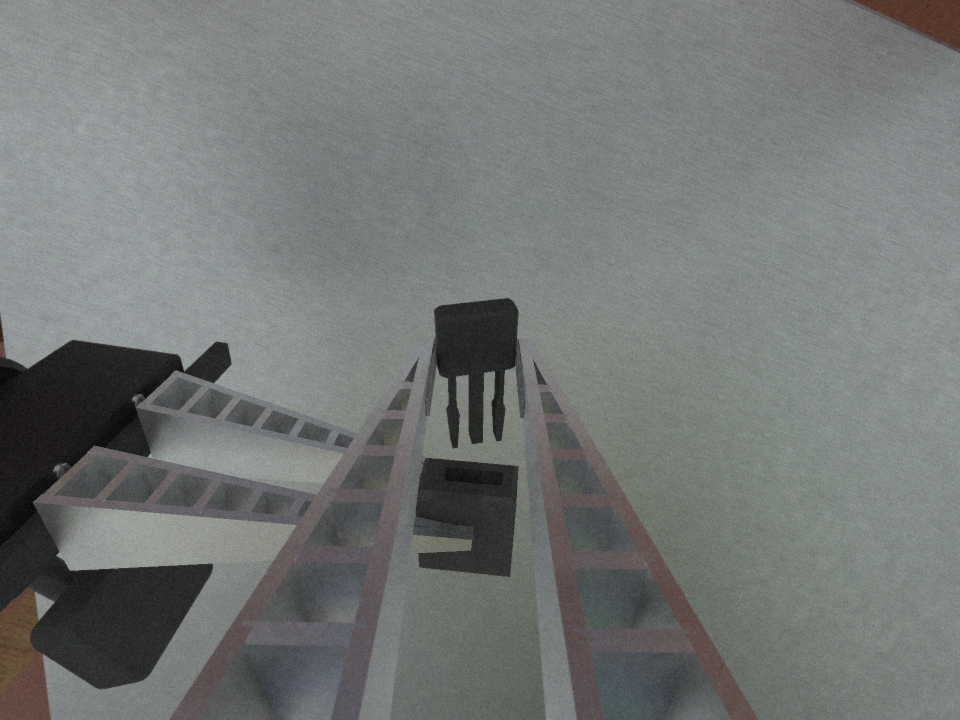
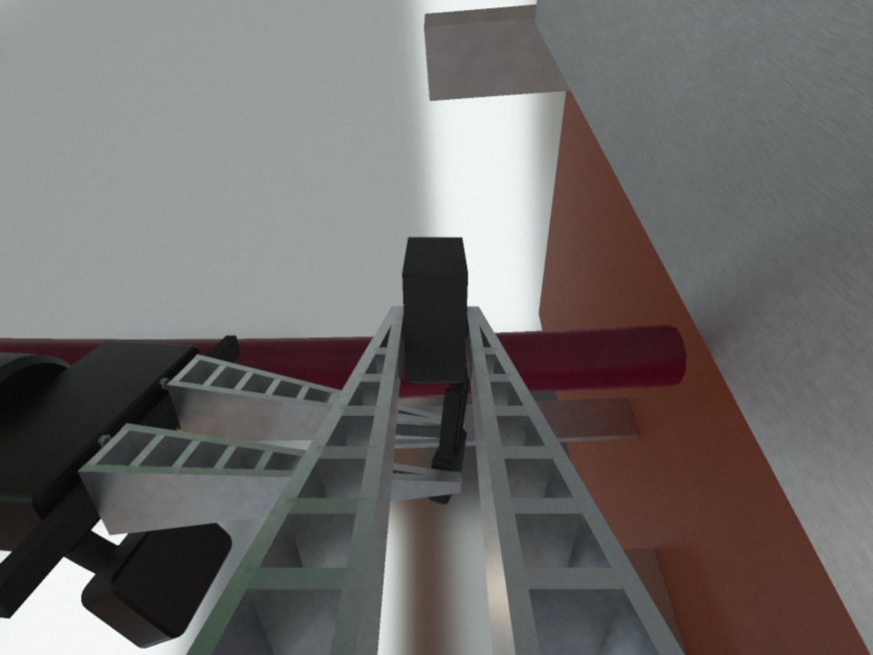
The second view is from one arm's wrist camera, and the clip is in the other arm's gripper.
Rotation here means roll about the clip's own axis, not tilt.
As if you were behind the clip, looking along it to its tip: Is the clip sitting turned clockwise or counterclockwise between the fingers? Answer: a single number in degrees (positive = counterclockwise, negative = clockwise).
13

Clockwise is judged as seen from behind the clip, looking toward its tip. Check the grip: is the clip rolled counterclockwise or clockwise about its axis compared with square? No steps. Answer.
counterclockwise

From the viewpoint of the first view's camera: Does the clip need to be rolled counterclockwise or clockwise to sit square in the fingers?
clockwise

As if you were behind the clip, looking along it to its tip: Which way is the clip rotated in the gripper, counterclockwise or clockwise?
counterclockwise
